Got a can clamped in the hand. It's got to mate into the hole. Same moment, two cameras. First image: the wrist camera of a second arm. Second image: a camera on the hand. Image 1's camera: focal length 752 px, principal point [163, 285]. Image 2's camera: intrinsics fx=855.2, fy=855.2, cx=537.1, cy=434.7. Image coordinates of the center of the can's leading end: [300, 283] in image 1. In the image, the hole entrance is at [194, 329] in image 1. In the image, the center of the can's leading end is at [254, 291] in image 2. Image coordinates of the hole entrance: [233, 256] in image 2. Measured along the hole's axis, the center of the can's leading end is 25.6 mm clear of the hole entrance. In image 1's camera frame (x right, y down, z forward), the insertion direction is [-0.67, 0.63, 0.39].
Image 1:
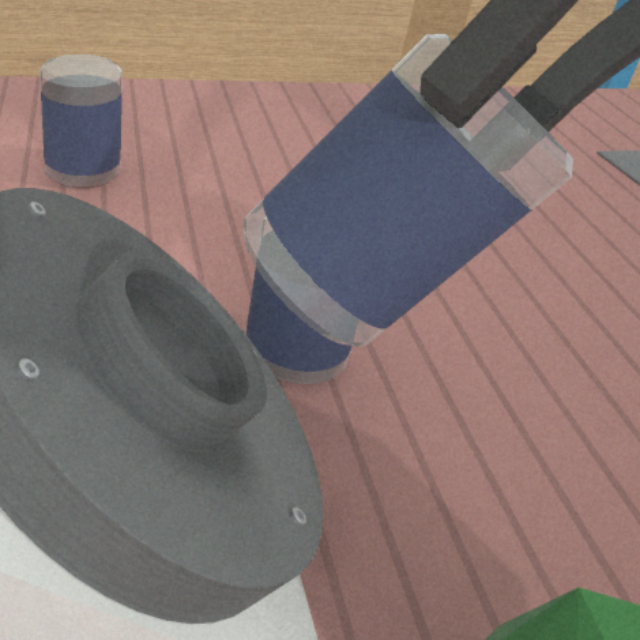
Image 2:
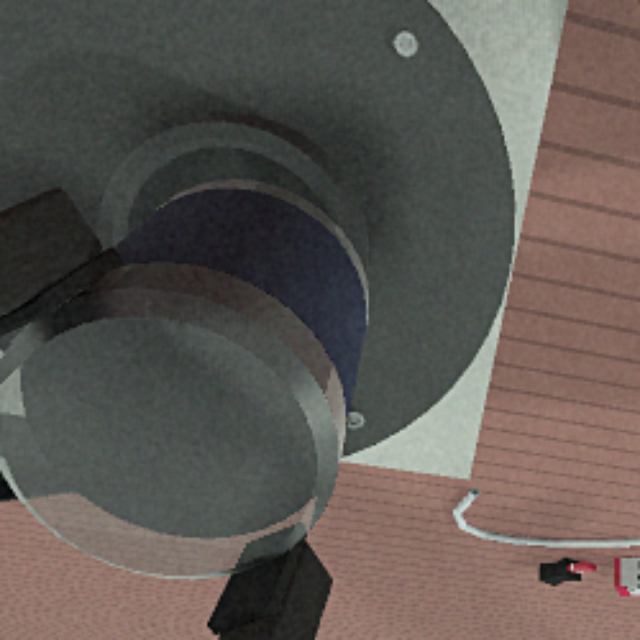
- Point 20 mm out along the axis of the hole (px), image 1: [261, 269]
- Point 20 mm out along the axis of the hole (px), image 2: [204, 289]
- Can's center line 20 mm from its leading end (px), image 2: [225, 344]
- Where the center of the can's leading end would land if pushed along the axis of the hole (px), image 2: [283, 249]
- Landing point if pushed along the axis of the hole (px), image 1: [209, 361]
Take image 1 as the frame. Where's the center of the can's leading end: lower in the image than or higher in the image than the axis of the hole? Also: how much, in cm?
Lower, 0.72 cm
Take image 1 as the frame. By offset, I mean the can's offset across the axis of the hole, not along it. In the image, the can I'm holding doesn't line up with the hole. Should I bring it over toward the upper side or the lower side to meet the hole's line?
upper
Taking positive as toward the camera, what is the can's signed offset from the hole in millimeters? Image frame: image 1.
+5.1 mm
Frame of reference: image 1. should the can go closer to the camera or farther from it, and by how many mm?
farther from the camera, 5.1 mm
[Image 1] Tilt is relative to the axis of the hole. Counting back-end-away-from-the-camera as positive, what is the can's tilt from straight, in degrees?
-2 degrees
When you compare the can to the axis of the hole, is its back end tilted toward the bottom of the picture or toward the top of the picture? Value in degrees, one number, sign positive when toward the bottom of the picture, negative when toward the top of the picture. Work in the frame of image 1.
-2
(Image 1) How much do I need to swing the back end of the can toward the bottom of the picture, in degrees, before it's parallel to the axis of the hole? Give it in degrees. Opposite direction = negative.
2
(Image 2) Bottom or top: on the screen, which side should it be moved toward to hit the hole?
bottom
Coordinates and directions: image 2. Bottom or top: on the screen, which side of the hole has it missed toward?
top
